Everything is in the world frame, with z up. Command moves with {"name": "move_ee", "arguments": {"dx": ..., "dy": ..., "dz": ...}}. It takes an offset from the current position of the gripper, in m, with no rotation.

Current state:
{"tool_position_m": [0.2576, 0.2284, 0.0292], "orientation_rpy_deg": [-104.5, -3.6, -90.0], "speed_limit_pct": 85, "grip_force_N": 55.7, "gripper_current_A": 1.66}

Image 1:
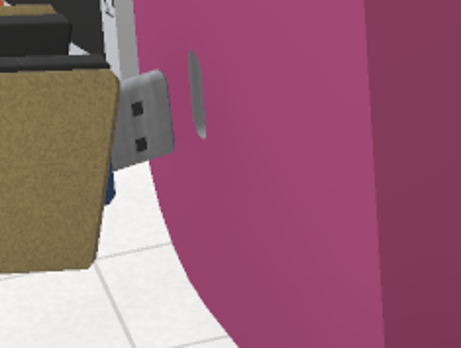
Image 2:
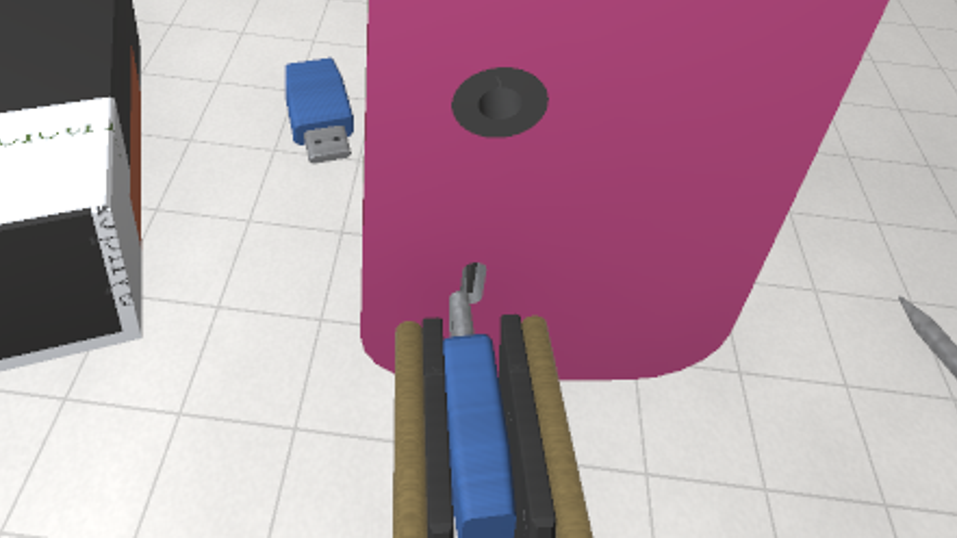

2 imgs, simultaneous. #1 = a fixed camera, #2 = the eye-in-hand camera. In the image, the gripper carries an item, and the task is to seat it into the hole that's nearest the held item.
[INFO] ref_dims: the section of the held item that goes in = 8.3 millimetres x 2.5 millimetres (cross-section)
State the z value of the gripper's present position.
0.0292 m
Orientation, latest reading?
[-104.5, -3.6, -90.0]
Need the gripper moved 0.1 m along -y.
{"name": "move_ee", "arguments": {"dx": 0.0000, "dy": -0.1000, "dz": 0.0000}}
